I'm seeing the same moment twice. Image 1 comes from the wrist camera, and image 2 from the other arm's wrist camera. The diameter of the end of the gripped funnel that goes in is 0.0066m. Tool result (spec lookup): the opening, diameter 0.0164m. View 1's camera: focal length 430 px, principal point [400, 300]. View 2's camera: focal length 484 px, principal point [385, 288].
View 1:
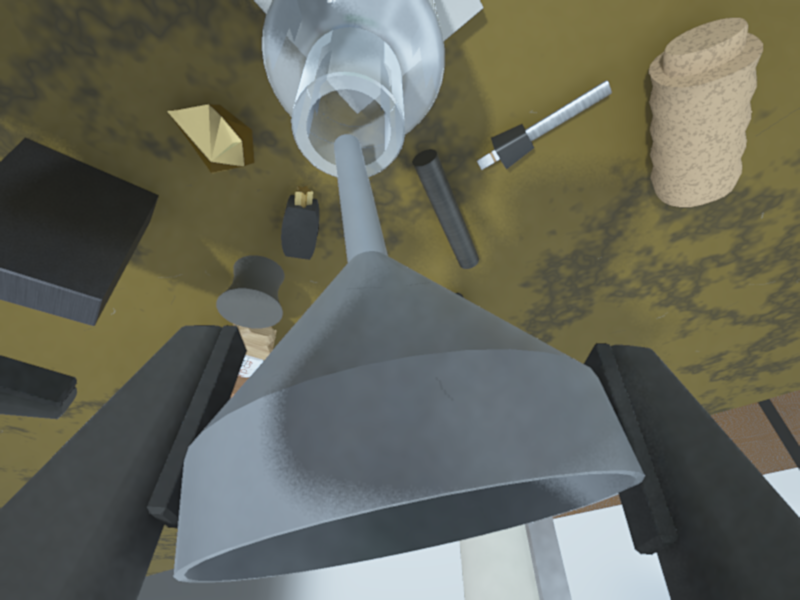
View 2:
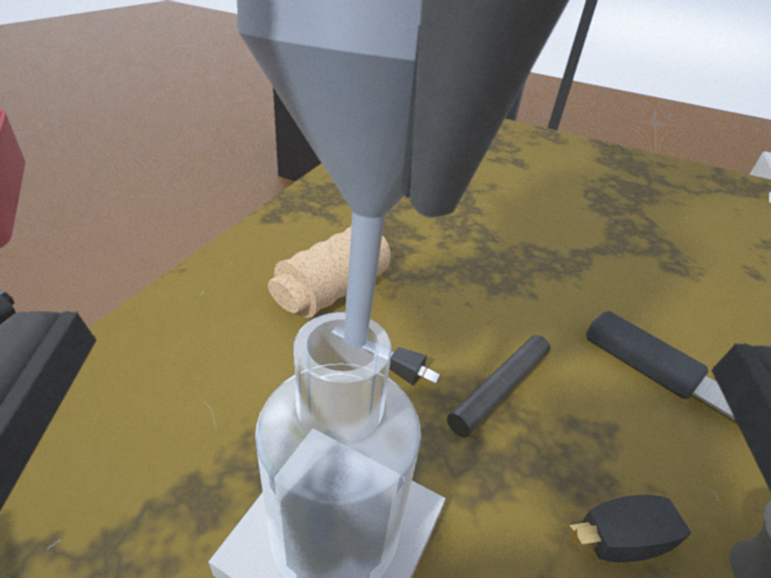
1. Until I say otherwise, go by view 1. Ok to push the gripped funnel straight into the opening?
Not yet. Swing the gripped funnel's tail end 10 degrees to the left and 4 degrees nearer to the camera, pivoting on its leading end. Then guide it straight in.
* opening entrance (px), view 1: [348, 131]
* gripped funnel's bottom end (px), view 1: [347, 145]
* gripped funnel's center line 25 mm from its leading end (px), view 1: [363, 237]
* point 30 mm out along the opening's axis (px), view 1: [339, 233]
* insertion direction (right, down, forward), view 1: [-0.03, -0.76, 0.64]
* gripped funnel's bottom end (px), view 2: [355, 340]
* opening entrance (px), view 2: [343, 343]
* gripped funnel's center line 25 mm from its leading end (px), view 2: [366, 239]
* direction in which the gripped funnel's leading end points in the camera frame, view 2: [-0.12, 0.87, 0.47]
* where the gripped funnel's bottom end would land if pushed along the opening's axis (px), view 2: [355, 342]
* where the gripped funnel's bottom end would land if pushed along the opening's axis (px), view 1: [347, 144]
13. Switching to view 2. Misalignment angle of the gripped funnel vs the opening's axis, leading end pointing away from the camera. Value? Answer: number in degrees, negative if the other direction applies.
-10
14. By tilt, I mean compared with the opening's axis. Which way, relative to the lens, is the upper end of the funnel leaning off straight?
Away from the lens
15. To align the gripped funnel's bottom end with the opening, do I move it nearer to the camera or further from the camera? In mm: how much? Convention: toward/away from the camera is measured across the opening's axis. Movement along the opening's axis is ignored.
0.5 mm nearer
